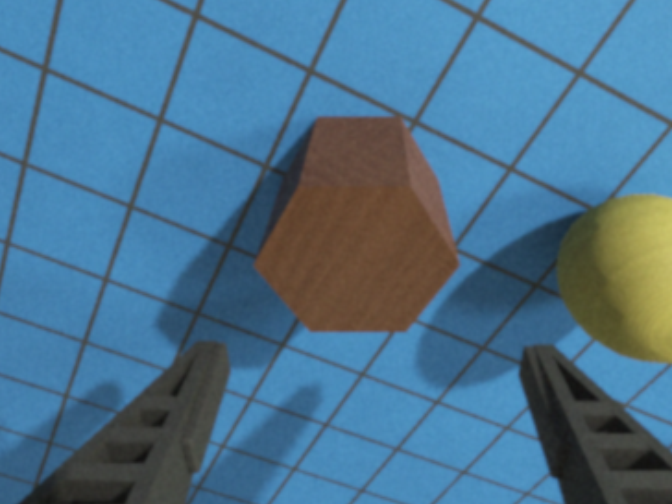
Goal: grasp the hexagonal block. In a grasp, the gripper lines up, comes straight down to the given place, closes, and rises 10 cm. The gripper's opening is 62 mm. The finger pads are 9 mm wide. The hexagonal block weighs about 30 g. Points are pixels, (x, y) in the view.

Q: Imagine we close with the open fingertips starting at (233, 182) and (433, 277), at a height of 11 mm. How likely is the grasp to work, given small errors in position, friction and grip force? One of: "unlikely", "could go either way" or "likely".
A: likely
